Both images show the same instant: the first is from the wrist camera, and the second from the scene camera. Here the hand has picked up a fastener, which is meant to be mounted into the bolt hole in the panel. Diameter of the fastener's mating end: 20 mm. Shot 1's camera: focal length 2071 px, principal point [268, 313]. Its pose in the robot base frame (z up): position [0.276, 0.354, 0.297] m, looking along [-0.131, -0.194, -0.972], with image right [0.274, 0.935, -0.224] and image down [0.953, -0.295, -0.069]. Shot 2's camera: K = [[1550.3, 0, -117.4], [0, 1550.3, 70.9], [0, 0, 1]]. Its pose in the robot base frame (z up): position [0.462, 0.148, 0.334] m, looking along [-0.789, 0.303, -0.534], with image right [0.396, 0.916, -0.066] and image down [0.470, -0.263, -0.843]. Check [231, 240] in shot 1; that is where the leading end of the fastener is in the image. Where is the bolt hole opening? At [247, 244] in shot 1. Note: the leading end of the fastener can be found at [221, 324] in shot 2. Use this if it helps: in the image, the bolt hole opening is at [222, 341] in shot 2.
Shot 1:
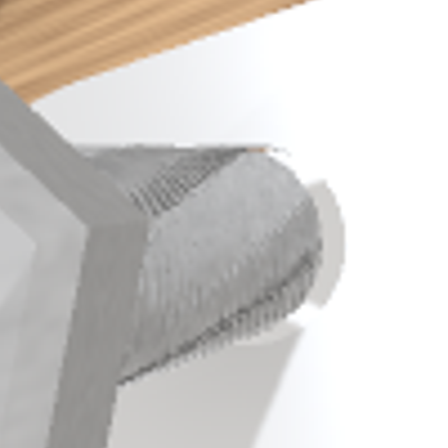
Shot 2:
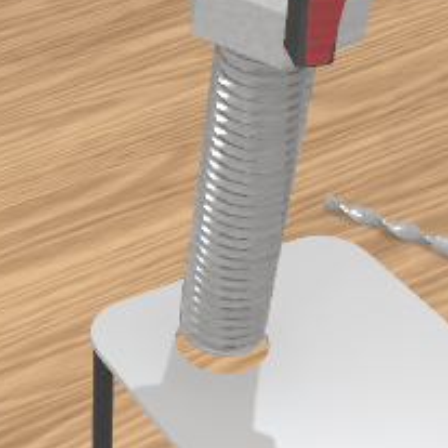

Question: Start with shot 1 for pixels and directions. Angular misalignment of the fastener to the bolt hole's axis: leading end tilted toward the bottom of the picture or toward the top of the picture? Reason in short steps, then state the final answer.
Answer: Leading end at [231, 240]
50 mm back along its center line: [87, 269]
If it were straight, that would be at [80, 176]
The difference has a component of 92.7 px toward the bottom of the picture
At about 12.48 px/mm, that's 92.7 / 12.48 = 7.4 mm
Its rear end leans asin(7.4 / 50) = 9° that way, so its leading end points toward the top of the picture
Answer: Up
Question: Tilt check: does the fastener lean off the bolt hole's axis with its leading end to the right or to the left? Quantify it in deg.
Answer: 1° left
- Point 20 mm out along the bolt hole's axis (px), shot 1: [198, 223]
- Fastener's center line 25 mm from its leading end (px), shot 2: [233, 250]
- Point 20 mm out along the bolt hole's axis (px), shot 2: [226, 274]
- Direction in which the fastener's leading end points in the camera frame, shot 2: [0.04, 0.76, 0.65]
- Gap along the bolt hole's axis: 5.2 mm
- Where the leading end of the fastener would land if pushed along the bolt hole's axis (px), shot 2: [220, 341]
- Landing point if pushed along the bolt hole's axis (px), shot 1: [243, 245]
